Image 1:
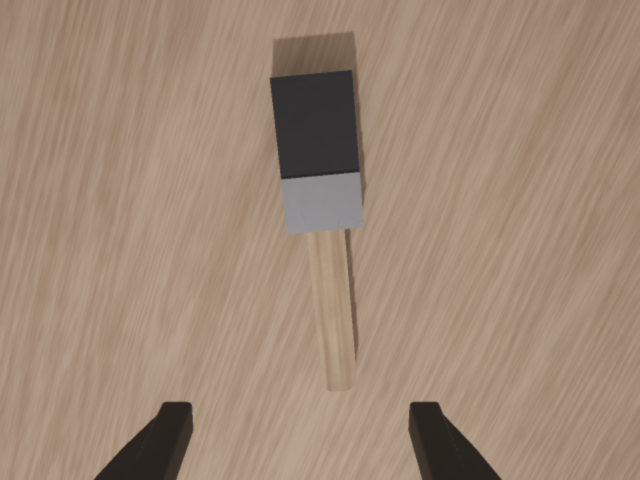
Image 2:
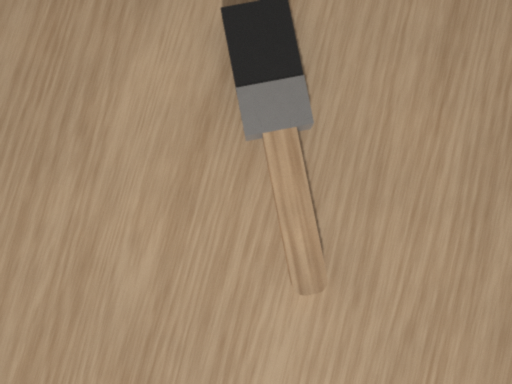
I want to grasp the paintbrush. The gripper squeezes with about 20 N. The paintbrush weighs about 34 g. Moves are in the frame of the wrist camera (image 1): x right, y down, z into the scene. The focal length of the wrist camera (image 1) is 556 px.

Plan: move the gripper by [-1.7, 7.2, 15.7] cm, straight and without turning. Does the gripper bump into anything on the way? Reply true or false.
false

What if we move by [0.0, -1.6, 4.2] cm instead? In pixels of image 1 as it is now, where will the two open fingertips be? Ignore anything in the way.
[225, 316] and [385, 316]

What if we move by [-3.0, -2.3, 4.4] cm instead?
[127, 292] and [285, 292]

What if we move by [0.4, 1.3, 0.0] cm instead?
[209, 476] and [424, 475]

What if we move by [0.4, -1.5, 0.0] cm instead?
[211, 349] and [426, 349]

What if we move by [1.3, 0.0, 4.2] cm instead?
[269, 370] and [428, 370]

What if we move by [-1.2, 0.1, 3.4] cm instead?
[178, 380] and [346, 380]

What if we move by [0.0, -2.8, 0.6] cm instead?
[199, 286] and [404, 286]
